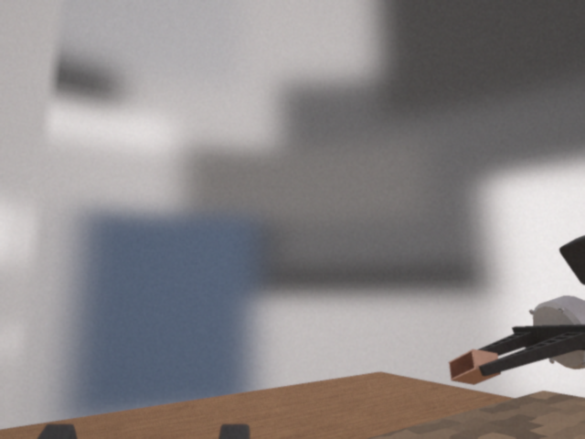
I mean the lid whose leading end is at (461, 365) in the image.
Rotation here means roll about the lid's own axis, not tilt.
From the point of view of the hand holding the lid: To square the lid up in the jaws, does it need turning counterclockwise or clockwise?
counterclockwise
